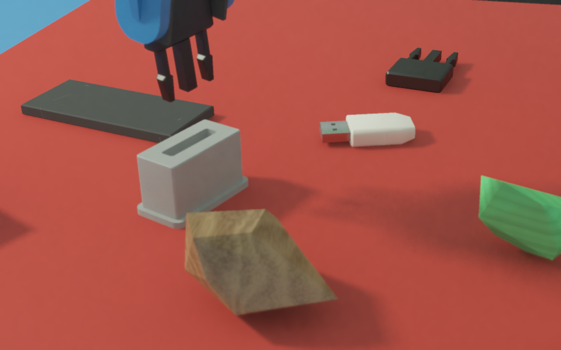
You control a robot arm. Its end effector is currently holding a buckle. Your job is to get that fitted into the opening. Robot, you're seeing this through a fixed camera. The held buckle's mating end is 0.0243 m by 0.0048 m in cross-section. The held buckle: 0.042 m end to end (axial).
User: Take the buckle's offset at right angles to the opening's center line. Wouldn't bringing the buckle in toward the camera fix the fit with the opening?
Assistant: Yes
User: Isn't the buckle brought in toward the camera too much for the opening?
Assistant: No
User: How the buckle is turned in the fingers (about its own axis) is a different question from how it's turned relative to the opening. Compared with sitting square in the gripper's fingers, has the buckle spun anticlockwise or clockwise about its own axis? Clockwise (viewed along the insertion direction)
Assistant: clockwise
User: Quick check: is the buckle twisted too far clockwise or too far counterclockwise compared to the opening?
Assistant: clockwise
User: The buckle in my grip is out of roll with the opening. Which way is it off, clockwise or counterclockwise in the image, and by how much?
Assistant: Clockwise, by 6°.
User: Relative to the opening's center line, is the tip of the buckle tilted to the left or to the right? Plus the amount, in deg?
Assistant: 4° right
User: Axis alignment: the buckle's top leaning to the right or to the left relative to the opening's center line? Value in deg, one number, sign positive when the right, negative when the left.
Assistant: -4
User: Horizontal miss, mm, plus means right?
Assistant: 1.2 mm
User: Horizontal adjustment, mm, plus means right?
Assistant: -1.2 mm
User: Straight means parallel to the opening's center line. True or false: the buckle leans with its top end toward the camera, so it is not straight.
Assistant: True
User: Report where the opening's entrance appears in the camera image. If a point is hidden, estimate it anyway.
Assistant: [189, 141]
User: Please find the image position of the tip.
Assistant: [188, 89]
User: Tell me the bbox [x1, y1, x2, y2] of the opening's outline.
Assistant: [160, 128, 217, 156]
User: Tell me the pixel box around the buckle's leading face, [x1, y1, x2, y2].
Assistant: [161, 76, 214, 102]
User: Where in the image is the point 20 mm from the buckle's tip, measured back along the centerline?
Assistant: [180, 38]
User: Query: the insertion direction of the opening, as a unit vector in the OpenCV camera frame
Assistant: [0.03, 0.88, 0.47]
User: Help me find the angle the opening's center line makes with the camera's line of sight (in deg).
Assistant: 65
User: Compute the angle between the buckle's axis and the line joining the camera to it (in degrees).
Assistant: 64
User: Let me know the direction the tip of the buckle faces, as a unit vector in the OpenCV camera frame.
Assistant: [0.09, 0.84, 0.54]
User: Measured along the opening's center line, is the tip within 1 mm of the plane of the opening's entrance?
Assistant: no
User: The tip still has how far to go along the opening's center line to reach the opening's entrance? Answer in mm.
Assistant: 17.8 mm
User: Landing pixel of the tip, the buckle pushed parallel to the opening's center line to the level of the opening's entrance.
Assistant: [192, 133]
